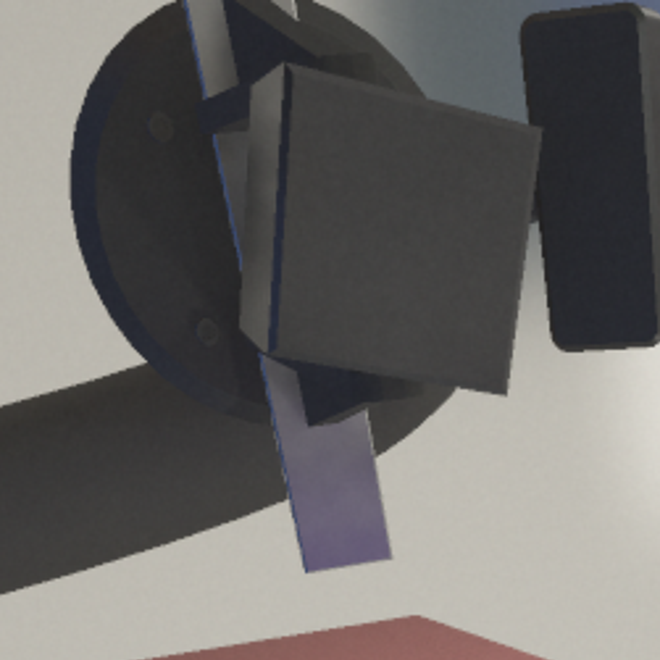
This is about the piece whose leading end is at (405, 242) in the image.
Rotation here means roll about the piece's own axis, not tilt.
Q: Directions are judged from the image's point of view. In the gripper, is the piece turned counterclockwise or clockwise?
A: clockwise

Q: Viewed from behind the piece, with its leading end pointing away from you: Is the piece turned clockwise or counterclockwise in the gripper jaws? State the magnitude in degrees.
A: 16° counterclockwise

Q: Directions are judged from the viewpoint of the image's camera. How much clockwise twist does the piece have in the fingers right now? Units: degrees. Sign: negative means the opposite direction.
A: 16

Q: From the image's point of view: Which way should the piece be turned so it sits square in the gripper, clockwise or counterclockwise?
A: counterclockwise

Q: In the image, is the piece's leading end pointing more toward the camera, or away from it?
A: toward
